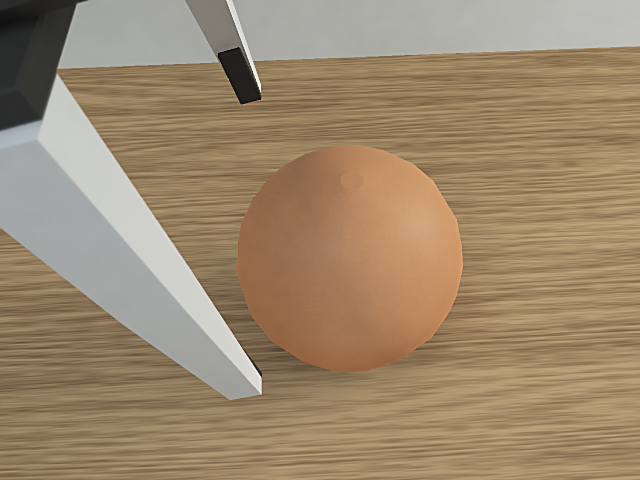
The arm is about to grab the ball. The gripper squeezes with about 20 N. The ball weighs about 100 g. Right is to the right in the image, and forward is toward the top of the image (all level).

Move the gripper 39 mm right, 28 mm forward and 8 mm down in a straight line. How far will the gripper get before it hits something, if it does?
About 19 mm
